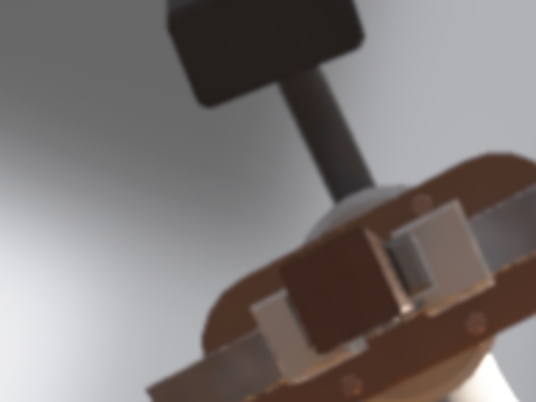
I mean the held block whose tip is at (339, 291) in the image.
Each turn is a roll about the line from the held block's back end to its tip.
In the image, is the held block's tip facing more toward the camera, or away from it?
toward
